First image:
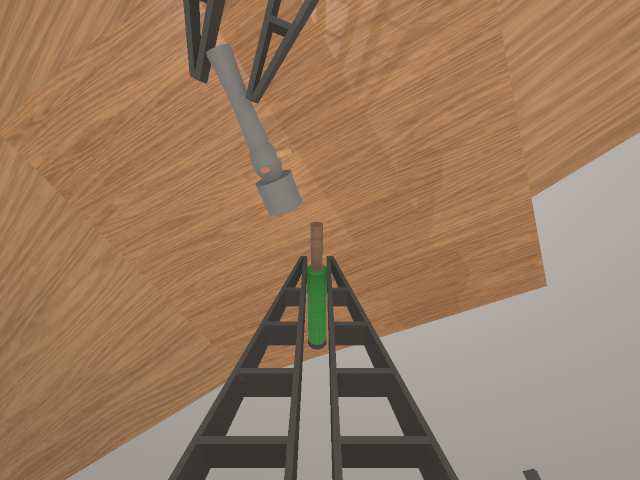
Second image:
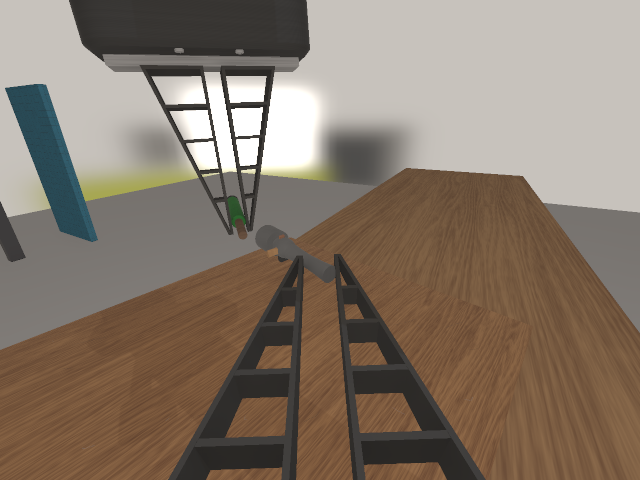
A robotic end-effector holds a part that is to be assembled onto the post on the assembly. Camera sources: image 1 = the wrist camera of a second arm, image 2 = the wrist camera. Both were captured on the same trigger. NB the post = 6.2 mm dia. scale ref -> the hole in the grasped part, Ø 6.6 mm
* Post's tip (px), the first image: (316, 224)
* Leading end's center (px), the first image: (285, 206)
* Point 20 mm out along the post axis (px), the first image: (316, 184)
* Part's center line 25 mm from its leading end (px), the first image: (264, 156)
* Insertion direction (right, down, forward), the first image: [0.00, 0.89, 0.45]
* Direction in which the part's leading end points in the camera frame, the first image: [0.32, 0.83, 0.45]
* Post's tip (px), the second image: (243, 235)
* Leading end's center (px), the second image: (266, 236)
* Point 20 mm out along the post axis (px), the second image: (246, 248)
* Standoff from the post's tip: 9.1 mm
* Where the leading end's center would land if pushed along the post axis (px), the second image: (263, 231)
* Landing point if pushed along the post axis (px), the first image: (286, 224)
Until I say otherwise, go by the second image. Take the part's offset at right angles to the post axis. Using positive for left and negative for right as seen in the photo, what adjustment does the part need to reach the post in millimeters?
+14.5 mm
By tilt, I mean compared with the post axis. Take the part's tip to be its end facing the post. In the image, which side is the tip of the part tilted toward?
Left
